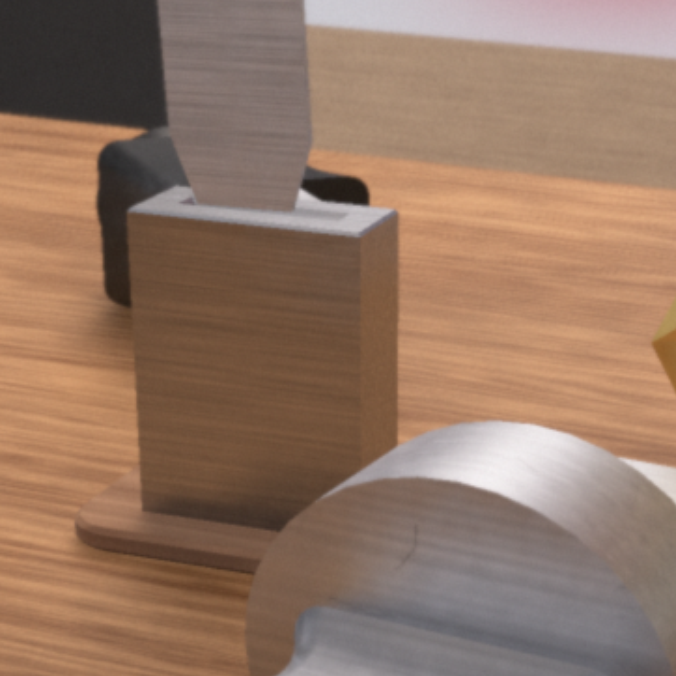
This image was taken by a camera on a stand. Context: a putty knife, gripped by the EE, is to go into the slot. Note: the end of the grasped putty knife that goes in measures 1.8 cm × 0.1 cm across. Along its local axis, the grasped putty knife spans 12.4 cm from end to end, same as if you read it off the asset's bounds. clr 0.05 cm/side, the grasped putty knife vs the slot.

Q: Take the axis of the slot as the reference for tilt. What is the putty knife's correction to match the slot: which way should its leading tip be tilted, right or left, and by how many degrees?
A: Left, 3 degrees

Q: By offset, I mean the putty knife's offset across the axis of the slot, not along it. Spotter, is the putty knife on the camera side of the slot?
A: Yes

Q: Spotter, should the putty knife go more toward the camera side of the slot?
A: No

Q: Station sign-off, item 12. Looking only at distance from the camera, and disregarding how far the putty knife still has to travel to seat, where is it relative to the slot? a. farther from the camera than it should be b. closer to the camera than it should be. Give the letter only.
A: b

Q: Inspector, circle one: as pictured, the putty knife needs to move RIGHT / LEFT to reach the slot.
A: Right

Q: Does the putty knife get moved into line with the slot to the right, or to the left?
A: right
